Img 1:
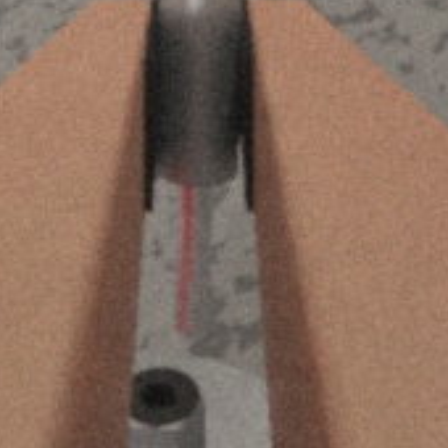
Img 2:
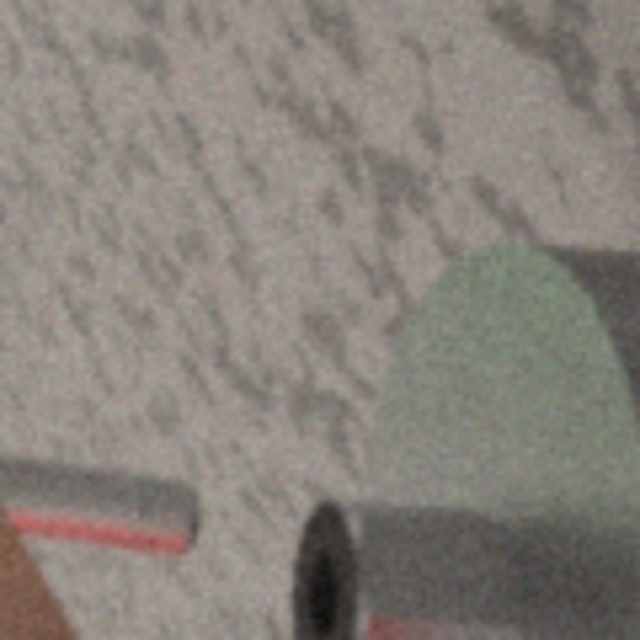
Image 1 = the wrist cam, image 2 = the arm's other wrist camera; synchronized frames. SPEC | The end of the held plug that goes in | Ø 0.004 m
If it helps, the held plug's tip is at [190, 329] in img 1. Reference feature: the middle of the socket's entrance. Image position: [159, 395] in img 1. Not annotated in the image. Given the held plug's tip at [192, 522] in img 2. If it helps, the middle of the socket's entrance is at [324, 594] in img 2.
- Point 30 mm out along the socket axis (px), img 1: [159, 134]
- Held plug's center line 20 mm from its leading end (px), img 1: [197, 150]
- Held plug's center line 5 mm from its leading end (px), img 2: [92, 508]
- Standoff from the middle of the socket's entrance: 7.5 mm
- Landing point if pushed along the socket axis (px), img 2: [340, 534]
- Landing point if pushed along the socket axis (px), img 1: [190, 394]

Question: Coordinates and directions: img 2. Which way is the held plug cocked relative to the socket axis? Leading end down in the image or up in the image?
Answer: Down

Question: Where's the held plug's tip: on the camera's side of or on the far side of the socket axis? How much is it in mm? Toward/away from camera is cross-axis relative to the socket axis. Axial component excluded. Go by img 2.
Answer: 1.9 mm to the camera's side

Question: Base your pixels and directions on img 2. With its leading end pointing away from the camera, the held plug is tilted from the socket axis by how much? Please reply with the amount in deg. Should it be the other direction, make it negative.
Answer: -2
